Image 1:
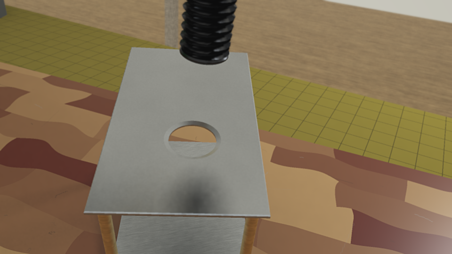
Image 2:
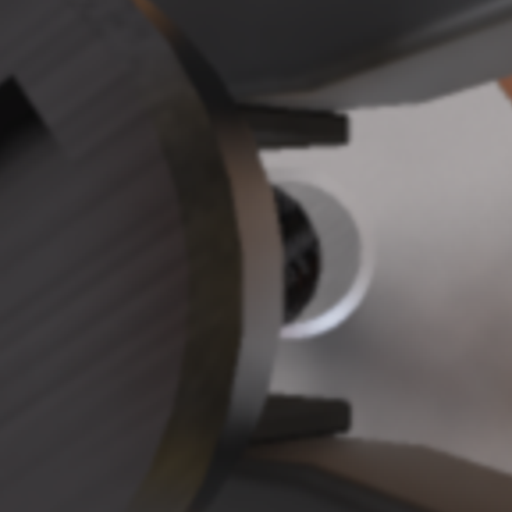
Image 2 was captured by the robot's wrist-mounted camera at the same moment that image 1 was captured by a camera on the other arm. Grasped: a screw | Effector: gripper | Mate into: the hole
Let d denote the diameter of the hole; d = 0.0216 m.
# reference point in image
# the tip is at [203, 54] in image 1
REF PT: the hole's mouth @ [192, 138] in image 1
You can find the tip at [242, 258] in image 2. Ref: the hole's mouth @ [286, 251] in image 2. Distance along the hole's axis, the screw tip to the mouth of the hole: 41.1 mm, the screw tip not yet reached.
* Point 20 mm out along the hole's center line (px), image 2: [269, 236]
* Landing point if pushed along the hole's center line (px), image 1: [200, 133]
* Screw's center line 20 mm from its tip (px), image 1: [210, 4]
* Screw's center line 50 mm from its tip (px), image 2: [157, 265]

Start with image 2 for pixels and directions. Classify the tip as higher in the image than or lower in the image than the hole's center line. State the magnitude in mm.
Lower, 5 mm

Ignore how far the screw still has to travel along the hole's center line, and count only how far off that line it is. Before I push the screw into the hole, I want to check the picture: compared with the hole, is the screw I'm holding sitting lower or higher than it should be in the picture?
lower

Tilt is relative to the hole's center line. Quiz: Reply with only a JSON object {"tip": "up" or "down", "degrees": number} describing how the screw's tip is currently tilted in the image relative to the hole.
{"tip": "up", "degrees": 6}

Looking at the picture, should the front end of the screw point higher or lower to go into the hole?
lower
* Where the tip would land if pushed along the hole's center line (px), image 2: [282, 287]
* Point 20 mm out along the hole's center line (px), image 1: [193, 103]
